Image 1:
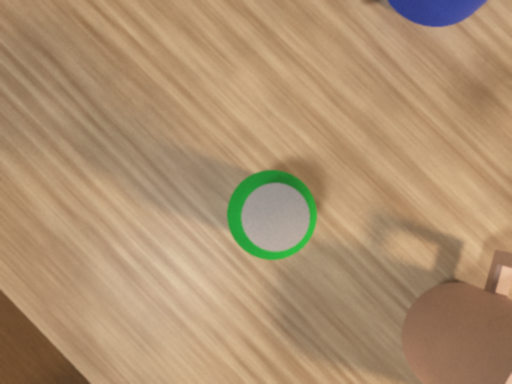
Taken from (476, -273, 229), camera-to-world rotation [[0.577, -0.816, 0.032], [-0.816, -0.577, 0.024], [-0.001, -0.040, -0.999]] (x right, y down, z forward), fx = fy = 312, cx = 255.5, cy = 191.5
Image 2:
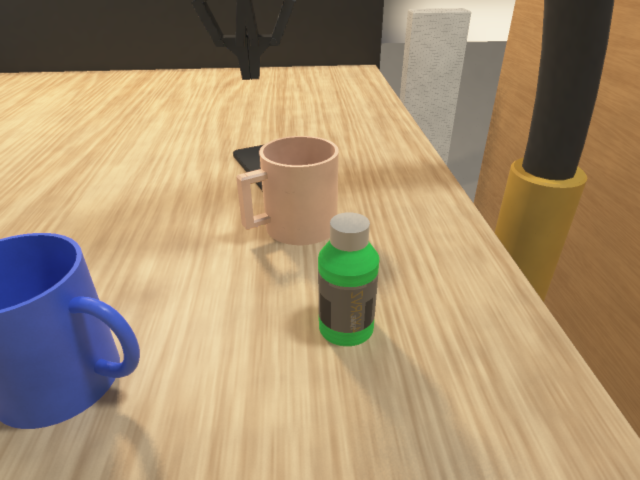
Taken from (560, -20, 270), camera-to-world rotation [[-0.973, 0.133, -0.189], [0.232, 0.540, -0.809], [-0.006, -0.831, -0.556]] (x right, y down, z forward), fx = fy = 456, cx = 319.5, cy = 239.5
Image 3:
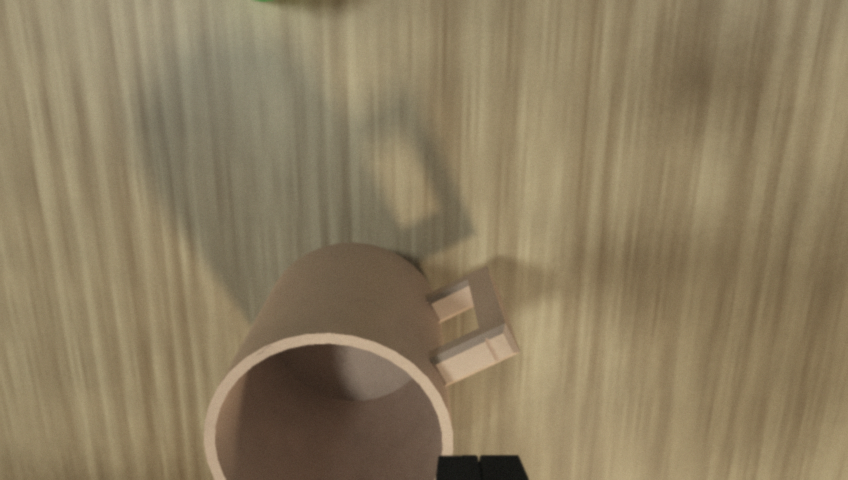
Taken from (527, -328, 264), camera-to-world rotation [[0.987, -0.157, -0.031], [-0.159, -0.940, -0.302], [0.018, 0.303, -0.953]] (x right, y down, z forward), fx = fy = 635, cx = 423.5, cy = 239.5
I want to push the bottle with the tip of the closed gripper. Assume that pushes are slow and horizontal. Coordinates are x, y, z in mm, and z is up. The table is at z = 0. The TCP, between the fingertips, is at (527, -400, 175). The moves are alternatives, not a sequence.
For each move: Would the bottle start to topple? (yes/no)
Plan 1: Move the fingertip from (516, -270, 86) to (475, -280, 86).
yes
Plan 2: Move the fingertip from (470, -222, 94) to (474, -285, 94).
yes
